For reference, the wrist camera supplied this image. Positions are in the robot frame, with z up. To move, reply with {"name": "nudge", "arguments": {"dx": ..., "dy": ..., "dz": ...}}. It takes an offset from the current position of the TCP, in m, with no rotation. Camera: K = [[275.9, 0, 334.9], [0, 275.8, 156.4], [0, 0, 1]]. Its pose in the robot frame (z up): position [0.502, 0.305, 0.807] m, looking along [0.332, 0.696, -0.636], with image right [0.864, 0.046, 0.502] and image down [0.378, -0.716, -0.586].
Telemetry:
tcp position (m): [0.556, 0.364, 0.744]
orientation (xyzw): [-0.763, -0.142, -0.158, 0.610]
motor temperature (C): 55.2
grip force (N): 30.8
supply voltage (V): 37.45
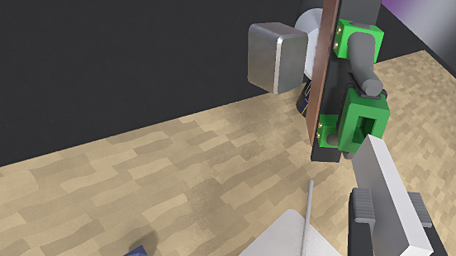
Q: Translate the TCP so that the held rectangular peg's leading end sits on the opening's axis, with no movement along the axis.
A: {"name": "nudge", "arguments": {"dx": 0.001, "dy": 0.000, "dz": -0.002}}
